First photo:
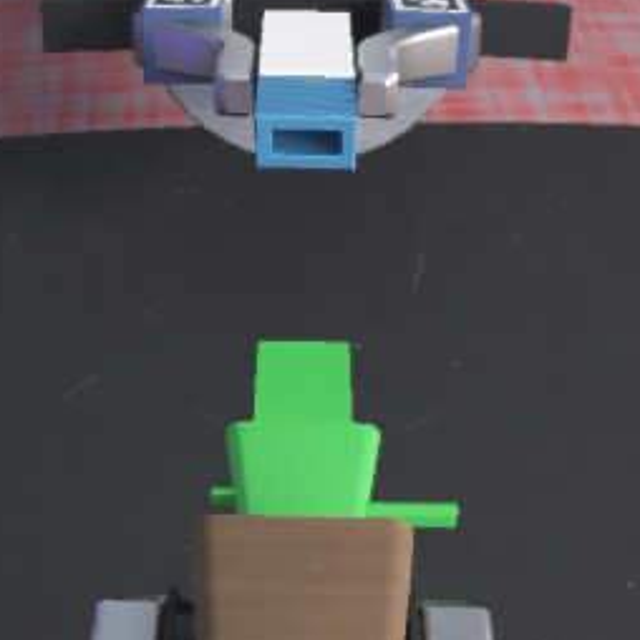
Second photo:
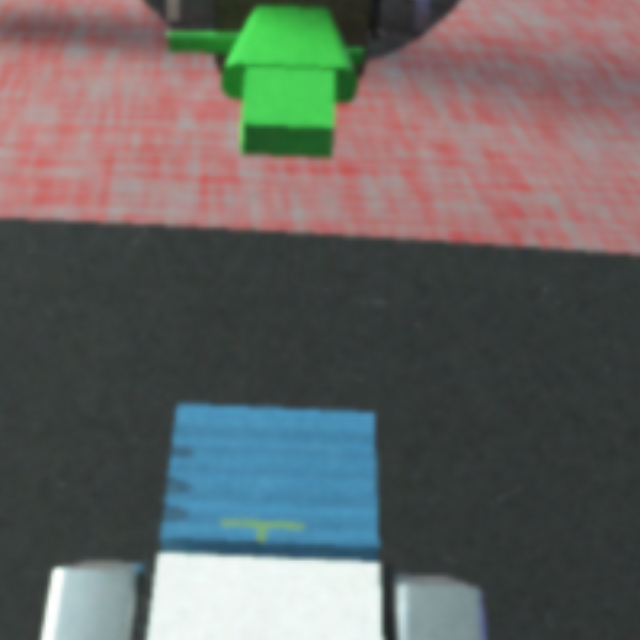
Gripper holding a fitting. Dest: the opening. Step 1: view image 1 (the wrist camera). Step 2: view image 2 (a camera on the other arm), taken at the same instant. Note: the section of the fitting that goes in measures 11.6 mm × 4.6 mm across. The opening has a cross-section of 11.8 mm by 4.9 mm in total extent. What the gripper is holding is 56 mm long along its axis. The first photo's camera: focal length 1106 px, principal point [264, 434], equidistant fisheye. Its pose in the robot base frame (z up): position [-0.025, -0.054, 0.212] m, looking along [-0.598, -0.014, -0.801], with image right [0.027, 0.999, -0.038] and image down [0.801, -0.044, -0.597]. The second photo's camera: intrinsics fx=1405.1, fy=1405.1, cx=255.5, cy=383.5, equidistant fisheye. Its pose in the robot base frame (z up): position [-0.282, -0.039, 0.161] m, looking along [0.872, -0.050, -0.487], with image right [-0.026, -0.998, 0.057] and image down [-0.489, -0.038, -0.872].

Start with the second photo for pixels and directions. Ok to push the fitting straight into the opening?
Yes. It's lined up and straight, so slide it straight in.

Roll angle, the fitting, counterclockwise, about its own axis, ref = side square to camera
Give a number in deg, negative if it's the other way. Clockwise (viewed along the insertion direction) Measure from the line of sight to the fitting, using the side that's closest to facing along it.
0
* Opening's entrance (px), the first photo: [305, 143]
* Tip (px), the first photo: [303, 354]
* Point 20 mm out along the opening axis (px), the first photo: [305, 204]
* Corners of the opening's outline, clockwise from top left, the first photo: [270, 130], [340, 131], [340, 156], [270, 155]
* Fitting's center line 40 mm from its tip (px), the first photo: [299, 600]
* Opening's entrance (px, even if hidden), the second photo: [273, 449]
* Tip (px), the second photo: [287, 141]
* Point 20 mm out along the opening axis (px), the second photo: [279, 318]
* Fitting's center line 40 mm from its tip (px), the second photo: [292, 11]
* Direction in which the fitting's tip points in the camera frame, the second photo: [-0.04, 0.63, -0.78]
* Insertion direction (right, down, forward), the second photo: [-0.04, 0.63, -0.78]
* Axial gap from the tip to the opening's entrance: 57.0 mm
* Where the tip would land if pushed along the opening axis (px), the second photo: [273, 449]
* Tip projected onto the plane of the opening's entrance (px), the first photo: [305, 143]

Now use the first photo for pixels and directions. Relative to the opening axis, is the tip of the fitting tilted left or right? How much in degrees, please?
0°
